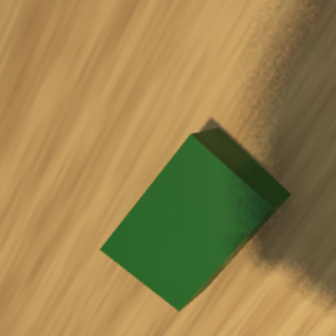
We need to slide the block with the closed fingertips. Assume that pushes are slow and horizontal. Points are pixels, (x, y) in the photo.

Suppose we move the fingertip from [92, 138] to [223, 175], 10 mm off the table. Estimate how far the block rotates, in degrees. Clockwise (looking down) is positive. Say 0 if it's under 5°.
40
